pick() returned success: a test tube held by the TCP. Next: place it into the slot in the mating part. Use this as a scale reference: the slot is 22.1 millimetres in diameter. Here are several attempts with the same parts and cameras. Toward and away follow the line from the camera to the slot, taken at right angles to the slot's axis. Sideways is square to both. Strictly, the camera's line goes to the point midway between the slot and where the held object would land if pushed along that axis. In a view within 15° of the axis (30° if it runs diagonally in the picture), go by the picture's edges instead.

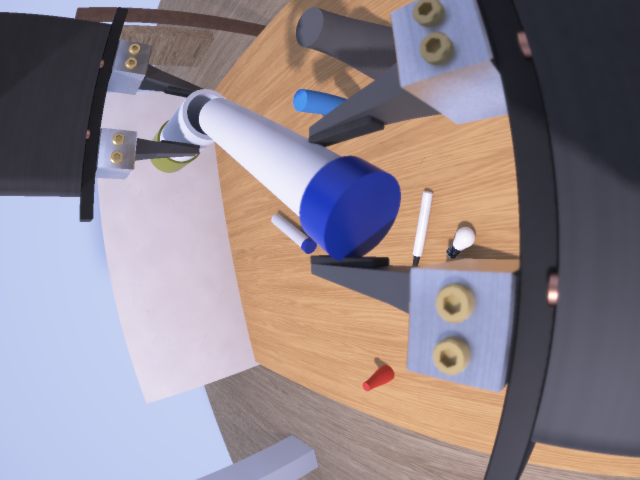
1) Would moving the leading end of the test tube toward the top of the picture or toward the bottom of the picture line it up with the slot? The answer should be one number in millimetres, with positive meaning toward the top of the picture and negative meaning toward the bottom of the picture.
4.3

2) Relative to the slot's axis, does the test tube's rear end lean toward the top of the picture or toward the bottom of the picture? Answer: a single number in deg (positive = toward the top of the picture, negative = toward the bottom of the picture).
-32
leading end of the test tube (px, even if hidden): [217, 116]
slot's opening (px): [208, 113]
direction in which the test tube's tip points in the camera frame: [-0.56, -0.52, 0.65]
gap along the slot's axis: 8.4 mm

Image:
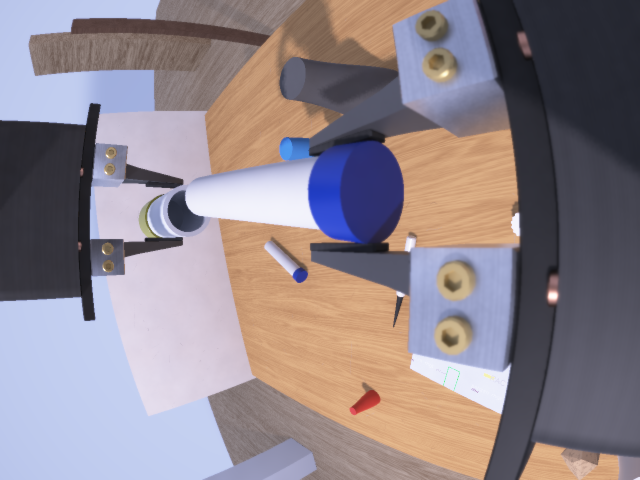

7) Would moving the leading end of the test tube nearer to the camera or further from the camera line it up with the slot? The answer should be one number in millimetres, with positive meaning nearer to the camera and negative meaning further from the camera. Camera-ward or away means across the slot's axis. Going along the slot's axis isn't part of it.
3.7

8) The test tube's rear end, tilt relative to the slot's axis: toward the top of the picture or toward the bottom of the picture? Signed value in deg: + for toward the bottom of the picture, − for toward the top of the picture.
6
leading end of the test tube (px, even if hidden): [202, 196]
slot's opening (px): [187, 210]
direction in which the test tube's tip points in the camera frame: [-0.66, -0.10, 0.74]
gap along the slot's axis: 17.3 mm

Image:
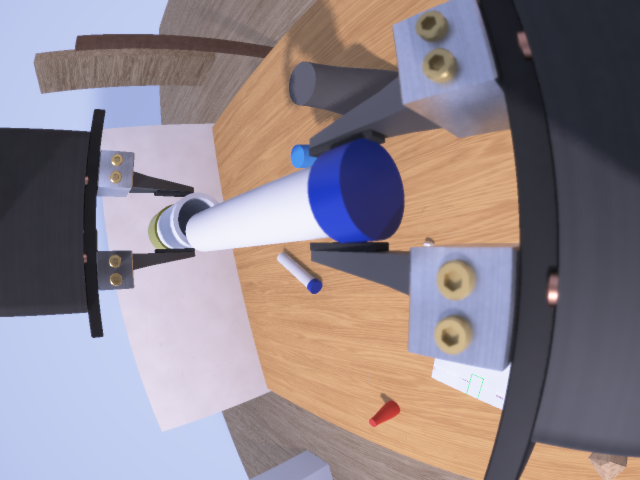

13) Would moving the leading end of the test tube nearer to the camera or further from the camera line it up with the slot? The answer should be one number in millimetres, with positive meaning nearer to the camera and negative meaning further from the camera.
-1.9

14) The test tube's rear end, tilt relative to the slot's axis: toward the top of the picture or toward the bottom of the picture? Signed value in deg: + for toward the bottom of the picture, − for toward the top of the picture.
0

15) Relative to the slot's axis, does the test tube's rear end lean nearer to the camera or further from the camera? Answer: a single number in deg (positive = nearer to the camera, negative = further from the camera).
-2
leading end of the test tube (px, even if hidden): [203, 231]
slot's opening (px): [199, 219]
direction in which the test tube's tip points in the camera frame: [-0.66, 0.08, 0.75]
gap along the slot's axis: 6.2 mm

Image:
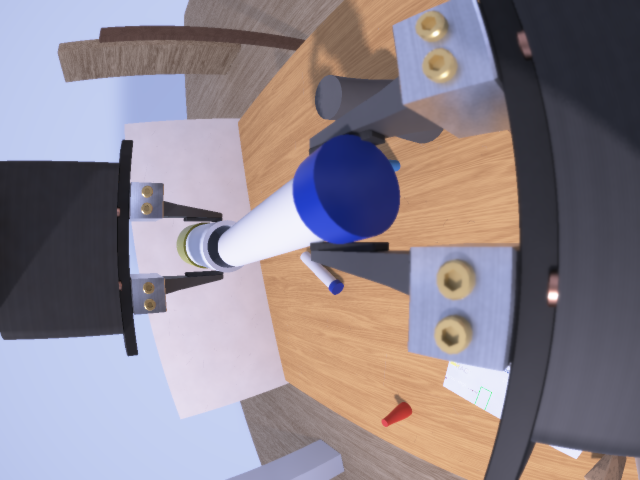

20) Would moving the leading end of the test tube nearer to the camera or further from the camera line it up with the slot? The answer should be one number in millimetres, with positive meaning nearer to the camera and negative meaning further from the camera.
0.7

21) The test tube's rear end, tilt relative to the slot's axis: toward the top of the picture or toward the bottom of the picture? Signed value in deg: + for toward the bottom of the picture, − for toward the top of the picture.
-8

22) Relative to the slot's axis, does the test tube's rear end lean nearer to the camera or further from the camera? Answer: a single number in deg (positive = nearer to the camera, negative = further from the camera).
6
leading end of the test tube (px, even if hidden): [235, 247]
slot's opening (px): [227, 246]
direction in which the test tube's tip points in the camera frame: [-0.49, 0.16, 0.86]
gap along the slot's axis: 10.2 mm

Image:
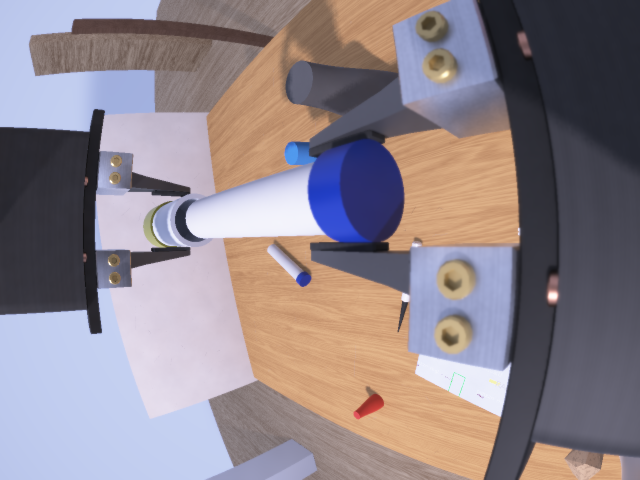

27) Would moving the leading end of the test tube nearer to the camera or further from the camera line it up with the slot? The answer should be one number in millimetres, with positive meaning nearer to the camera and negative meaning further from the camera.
0.0

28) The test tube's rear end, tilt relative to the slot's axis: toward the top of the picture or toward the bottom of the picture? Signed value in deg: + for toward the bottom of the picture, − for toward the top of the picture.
0

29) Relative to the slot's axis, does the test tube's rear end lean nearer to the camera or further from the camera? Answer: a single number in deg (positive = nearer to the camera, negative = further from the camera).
0
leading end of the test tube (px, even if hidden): [203, 218]
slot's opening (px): [195, 220]
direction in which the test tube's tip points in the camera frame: [-0.66, 0.01, 0.75]
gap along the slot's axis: 11.5 mm

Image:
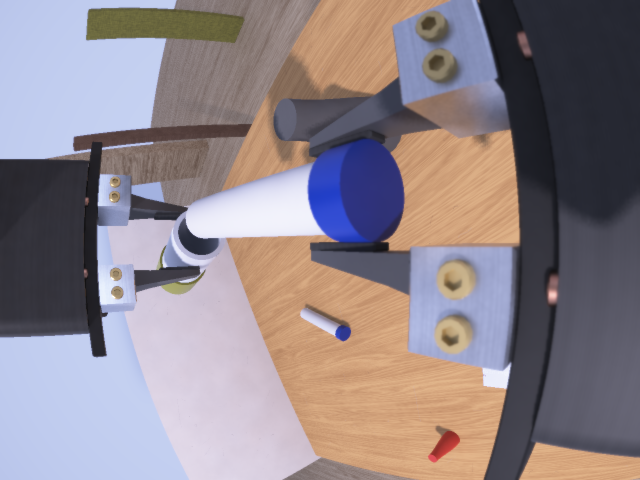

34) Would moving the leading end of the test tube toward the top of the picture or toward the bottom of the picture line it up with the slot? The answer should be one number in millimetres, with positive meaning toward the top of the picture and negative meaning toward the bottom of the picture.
-4.2

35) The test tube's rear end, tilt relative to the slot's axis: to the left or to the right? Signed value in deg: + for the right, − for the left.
10

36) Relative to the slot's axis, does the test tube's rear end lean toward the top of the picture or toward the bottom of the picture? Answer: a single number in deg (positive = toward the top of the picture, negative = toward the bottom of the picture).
-18
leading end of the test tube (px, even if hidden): [203, 218]
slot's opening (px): [199, 233]
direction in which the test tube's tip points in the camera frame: [-0.66, 0.01, 0.75]
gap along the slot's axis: 8.2 mm

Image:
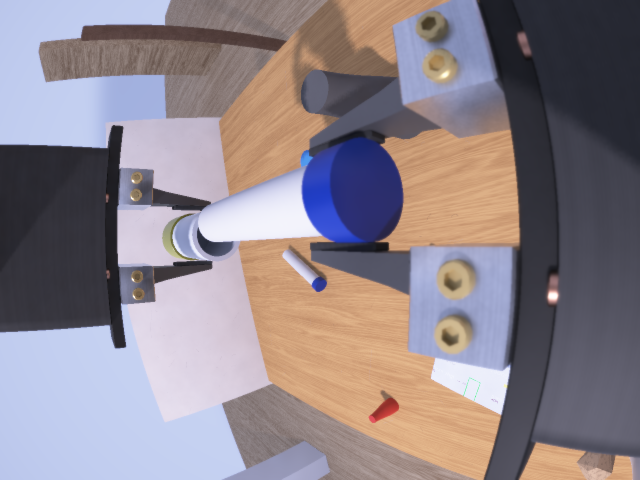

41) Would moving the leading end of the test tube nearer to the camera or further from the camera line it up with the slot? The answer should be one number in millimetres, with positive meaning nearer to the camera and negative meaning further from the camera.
-3.2

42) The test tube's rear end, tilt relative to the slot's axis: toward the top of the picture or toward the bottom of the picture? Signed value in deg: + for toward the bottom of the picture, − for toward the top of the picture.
-1

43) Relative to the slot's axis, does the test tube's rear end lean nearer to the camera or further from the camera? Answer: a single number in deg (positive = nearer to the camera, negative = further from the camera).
2
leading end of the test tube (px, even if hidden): [215, 222]
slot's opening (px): [217, 234]
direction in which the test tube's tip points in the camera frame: [-0.60, 0.03, 0.80]
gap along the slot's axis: 8.6 mm
